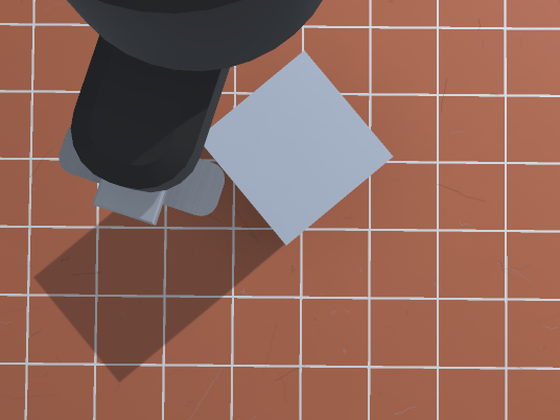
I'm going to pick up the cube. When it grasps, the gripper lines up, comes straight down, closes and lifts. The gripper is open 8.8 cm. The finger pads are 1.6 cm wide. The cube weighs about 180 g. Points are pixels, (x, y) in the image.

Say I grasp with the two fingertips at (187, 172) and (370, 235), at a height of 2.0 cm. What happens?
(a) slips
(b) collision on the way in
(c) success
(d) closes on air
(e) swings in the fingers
a
